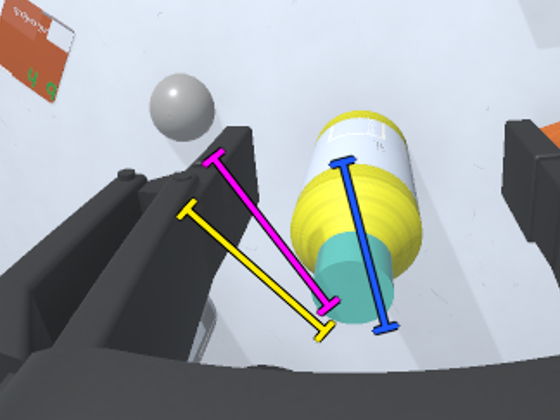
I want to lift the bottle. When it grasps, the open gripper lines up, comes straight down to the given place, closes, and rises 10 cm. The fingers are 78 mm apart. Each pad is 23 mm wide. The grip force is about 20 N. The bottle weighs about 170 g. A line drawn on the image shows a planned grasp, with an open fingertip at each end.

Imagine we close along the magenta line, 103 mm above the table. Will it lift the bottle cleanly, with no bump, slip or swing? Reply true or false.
false
